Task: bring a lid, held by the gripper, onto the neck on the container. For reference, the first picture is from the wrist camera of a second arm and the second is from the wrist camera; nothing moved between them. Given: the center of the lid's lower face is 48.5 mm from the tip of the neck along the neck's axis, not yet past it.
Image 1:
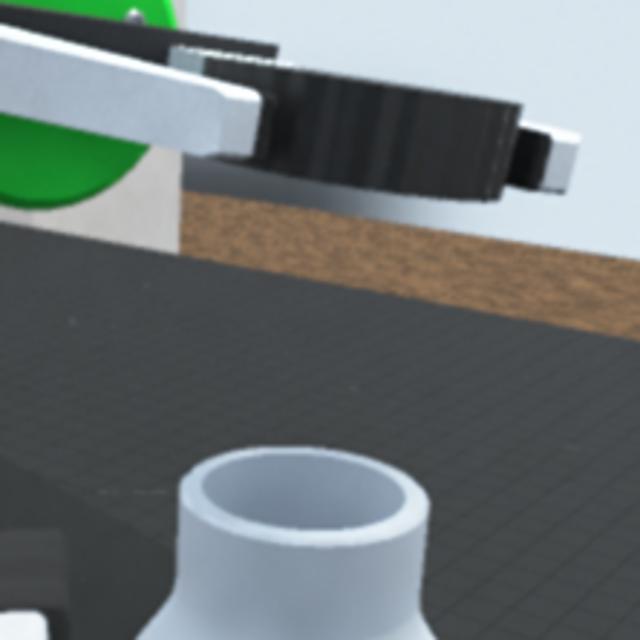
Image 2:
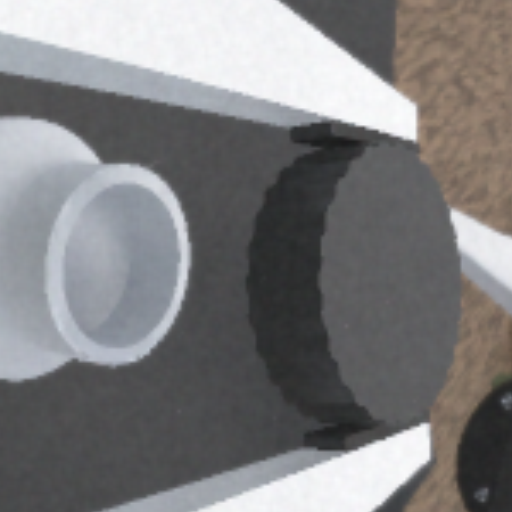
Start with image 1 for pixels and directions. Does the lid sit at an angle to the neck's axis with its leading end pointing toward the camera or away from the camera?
toward

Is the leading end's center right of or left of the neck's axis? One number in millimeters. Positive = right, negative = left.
3

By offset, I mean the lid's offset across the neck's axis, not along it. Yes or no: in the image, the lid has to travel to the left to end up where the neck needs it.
Yes
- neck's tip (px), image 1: [302, 489]
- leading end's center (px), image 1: [343, 172]
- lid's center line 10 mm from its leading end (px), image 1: [357, 99]
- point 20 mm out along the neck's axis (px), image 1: [311, 364]
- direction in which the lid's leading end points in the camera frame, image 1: [-0.15, 0.94, 0.30]
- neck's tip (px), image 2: [124, 266]
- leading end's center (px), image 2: [332, 286]
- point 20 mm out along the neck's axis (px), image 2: [196, 277]
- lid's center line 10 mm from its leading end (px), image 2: [384, 283]
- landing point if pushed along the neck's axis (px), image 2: [133, 257]
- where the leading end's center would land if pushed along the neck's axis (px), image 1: [319, 492]

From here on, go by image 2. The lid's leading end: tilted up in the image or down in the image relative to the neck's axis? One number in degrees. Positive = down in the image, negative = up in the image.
8.6

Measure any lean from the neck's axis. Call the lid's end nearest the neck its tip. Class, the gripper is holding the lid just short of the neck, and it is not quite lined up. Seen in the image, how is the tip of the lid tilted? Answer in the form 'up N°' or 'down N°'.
down 8.6°
